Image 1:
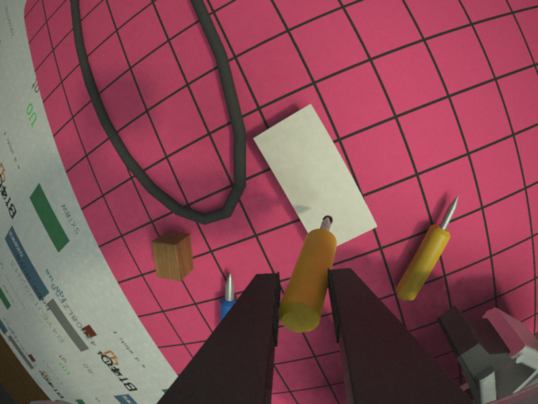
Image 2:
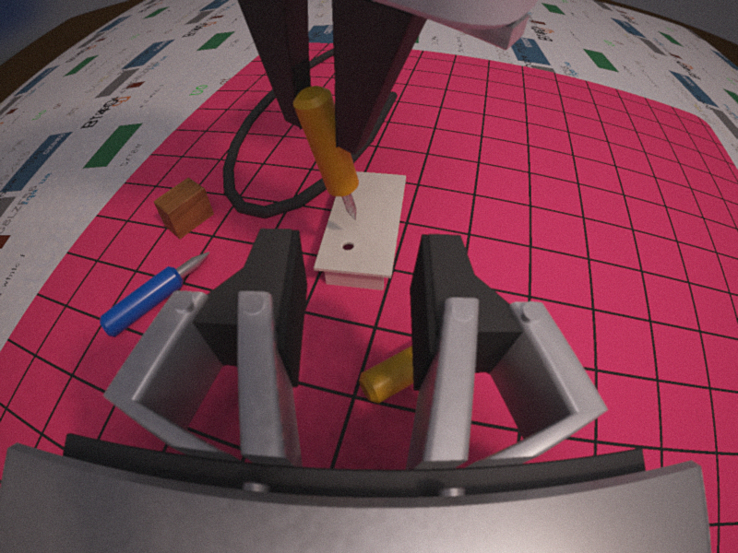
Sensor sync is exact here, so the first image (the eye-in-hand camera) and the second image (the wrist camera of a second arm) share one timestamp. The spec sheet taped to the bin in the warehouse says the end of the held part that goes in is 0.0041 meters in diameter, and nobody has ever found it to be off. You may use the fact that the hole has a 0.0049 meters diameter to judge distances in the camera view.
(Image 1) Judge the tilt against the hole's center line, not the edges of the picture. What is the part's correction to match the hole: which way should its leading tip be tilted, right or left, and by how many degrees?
Left, 4 degrees
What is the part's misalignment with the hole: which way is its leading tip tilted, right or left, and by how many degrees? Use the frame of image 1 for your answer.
Right, 4 degrees
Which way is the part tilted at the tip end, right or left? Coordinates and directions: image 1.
Right
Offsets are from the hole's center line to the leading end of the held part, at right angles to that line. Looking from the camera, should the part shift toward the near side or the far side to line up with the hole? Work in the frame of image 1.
Far side
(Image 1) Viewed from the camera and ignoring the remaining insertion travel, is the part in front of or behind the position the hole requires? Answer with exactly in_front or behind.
in_front
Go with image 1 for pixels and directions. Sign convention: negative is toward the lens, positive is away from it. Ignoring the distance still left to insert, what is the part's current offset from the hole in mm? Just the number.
-5.0
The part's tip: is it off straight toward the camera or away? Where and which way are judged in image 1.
Toward, by 11°.
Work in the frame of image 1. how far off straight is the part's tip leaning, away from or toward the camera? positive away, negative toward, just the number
-11°
